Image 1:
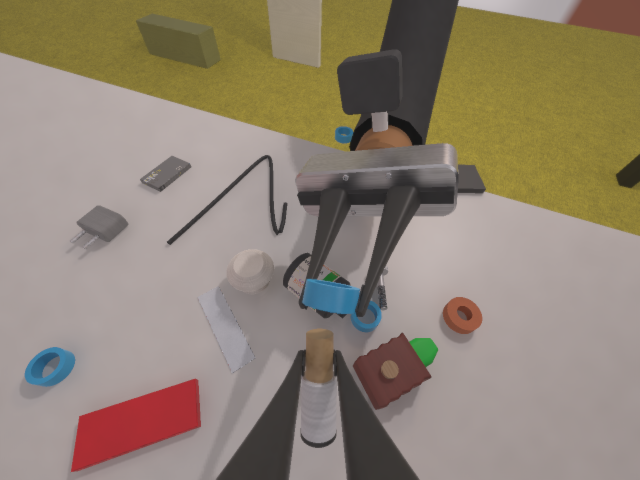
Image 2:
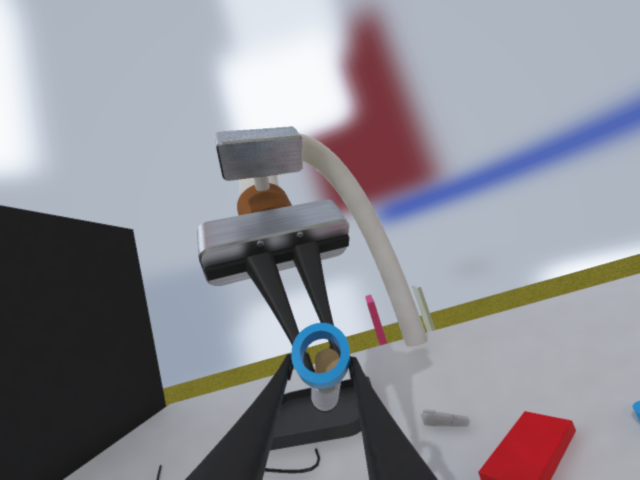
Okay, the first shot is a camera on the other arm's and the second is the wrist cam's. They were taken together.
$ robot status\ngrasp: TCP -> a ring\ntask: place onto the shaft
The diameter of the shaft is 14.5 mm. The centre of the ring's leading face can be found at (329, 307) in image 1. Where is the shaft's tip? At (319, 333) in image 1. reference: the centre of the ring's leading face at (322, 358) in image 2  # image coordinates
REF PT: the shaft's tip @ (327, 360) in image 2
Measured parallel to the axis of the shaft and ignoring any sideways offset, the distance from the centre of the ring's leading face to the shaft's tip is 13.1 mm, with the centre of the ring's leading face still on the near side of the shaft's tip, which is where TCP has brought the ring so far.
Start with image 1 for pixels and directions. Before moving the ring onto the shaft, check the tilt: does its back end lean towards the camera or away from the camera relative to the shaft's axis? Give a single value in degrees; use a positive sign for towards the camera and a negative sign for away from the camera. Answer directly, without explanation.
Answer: -7.2
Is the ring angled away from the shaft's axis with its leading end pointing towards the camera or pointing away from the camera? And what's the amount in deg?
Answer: 7.2° towards
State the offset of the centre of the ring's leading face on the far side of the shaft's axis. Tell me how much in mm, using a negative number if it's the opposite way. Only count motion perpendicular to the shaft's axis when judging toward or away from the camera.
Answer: 4.0
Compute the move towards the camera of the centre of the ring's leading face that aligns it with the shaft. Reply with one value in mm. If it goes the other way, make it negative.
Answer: 4.0
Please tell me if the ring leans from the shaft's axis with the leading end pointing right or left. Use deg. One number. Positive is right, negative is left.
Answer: -9.4
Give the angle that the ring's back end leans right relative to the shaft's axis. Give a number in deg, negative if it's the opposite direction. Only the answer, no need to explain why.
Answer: 9.4
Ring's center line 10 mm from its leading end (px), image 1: (332, 288)
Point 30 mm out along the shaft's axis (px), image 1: (320, 277)
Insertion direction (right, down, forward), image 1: [-0.01, 1.00, 0.04]
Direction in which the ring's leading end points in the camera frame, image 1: [-0.17, 0.98, -0.09]
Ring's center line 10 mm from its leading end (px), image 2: (320, 352)
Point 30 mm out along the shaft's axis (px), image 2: (329, 332)
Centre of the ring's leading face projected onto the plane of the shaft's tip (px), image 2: (321, 369)
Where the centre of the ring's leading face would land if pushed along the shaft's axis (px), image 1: (328, 331)
